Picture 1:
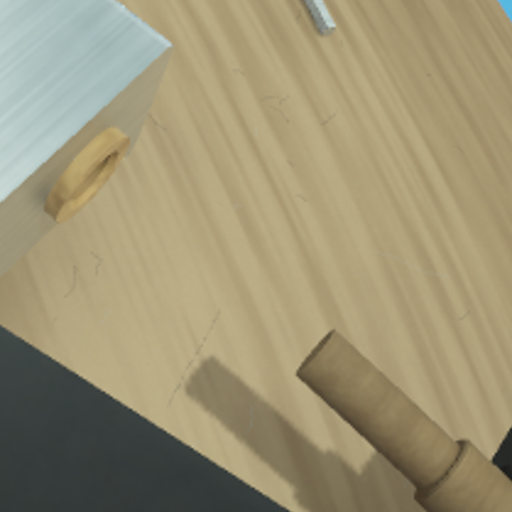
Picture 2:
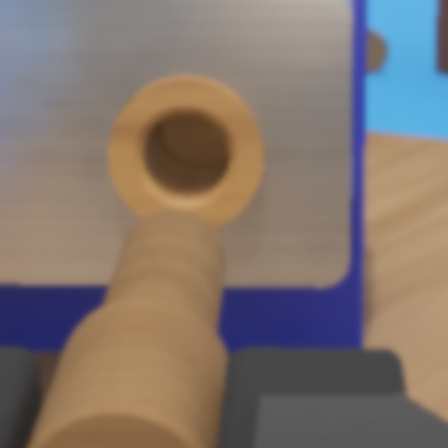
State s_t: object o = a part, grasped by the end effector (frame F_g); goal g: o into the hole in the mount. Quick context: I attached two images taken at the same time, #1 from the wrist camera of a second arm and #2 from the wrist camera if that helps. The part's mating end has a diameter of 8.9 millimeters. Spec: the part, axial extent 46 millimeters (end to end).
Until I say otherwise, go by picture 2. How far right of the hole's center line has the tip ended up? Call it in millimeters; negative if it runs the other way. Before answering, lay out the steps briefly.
Tip at (173, 259), hole at (185, 157)
Gap along the axis ≈ 42.1 mm
Pushed straight in, it lands at (214, 156)
Its miss has a component of 29.4 px right
Scale that way ≈ 9.16 px/mm
Offset = 29.4 / 9.16 = 3.2 mm
Final answer: 3.2
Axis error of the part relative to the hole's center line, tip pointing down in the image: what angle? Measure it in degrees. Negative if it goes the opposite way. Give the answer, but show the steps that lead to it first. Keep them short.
Tip at (173, 259)
30 mm back along its center line: (141, 396)
If it were straight, that would be at (126, 379)
The difference has a component of 17.0 px down in the image
At about 13.92 px/mm, that's 17.0 / 13.92 = 1.2 mm
Its rear end leans asin(1.2 / 30) = 2° that way, so its tip points up in the image
Final answer: -2
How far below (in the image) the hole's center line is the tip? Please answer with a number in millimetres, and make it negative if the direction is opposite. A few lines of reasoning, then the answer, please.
Tip at (173, 259), hole at (185, 157)
Gap along the axis ≈ 42.1 mm
Pushed straight in, it lands at (214, 156)
Its miss has a component of 1.5 px up in the image
Scale that way ≈ 9.06 px/mm
Offset = 1.5 / 9.06 = 0.2 mm
Final answer: -0.2
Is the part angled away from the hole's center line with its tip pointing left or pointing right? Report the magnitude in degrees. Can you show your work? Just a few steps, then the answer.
Tip at (173, 259)
30 mm back along its center line: (141, 396)
If it were straight, that would be at (126, 379)
The difference has a component of 14.9 px right
At about 14.74 px/mm, that's 14.9 / 14.74 = 1.0 mm
Its rear end leans asin(1.0 / 30) = 2° that way, so its tip points left
Final answer: Left, 2°
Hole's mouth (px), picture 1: (93, 180)
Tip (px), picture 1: (314, 352)
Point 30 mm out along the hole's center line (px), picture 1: (242, 312)
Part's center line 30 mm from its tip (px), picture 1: (456, 483)
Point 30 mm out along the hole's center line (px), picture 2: (152, 225)
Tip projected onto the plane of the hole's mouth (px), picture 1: (107, 167)
